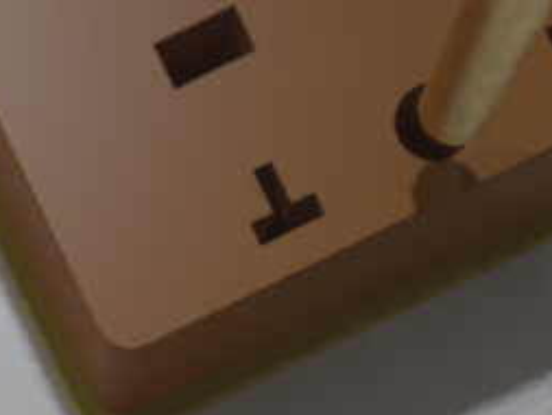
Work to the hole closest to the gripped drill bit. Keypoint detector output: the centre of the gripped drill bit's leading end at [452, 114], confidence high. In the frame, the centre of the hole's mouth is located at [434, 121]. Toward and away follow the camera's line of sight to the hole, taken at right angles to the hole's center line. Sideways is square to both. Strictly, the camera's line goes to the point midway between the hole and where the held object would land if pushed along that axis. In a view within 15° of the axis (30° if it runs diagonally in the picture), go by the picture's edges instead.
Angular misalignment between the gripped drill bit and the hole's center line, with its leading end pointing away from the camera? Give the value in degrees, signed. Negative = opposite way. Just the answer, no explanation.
-1

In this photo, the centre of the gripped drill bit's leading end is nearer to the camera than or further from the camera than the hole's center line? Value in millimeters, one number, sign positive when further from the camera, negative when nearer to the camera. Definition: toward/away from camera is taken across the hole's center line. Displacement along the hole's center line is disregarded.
-3.3

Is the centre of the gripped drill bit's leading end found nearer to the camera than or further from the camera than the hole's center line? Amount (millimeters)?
3.3 mm nearer

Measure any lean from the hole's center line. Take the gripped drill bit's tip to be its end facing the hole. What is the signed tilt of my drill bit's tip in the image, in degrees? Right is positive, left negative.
2°

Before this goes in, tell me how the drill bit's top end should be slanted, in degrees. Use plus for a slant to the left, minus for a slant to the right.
-2°
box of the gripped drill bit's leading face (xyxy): [423, 86, 481, 142]
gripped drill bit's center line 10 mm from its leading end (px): [480, 55]
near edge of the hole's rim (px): [415, 157]
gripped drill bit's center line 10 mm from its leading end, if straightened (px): [482, 58]
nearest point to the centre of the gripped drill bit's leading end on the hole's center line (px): [452, 86]
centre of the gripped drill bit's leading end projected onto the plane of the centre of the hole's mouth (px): [434, 148]
